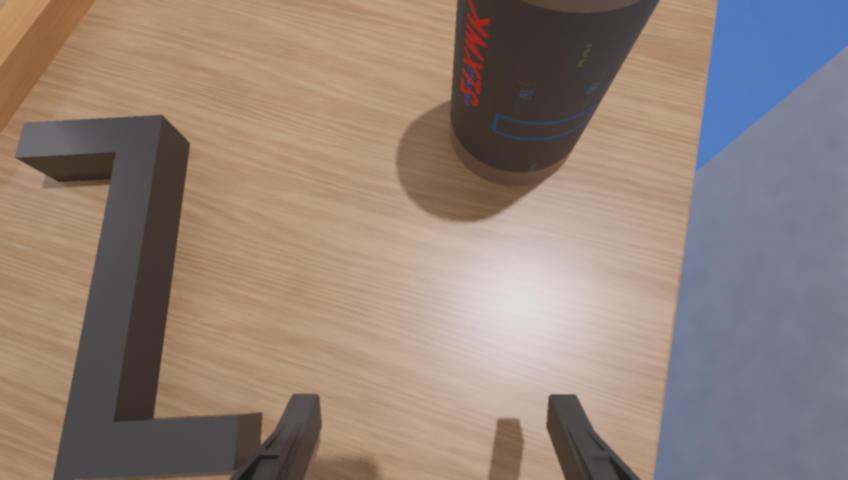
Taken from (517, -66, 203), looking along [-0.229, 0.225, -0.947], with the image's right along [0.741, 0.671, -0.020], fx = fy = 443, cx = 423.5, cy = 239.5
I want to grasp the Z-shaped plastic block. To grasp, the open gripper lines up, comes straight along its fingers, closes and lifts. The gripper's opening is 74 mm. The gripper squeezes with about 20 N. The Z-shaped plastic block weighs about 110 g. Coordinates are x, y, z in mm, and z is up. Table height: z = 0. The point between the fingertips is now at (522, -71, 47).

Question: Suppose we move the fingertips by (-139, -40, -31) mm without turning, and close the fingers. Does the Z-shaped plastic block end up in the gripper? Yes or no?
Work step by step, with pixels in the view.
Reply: Open fingertips: (60, 254) and (223, 253)
Their height above the table: 15 mm
Way in: clear.
The fingers overlap it by 16 mm from their tips.
Width at the pads: 18 mm
Once gripped, the pads press on it head-on.
Weight: about 110 g
Center of mass: (134, 280)
The pads can hold that.
Answer: Yes

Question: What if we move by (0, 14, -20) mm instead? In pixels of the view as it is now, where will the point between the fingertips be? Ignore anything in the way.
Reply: (457, 379)

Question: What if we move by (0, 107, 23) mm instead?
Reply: (646, 160)

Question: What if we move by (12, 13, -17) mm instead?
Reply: (481, 404)
